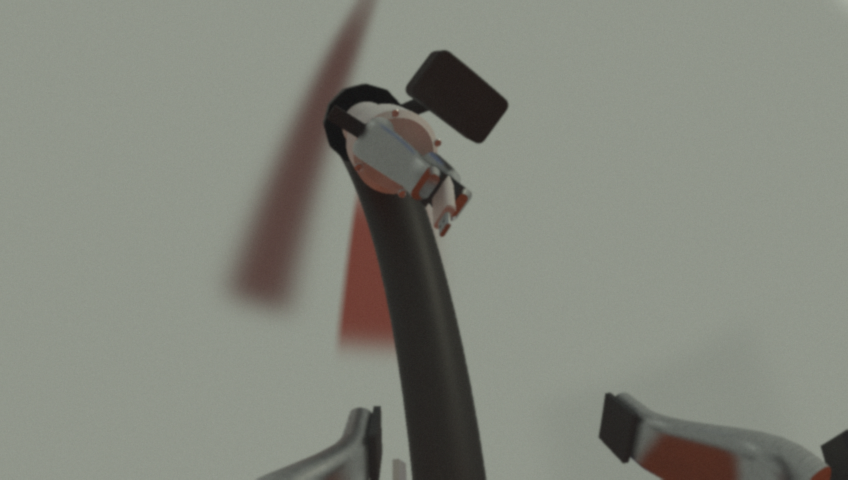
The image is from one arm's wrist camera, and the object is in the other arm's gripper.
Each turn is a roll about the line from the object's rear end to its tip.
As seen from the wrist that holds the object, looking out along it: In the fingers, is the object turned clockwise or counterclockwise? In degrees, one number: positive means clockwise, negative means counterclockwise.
18
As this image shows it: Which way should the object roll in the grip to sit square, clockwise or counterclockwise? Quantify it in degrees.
Clockwise, 18 degrees
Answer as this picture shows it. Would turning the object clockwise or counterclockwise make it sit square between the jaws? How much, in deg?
Clockwise, 18 degrees
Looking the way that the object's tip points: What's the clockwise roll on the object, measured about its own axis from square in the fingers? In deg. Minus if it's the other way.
18
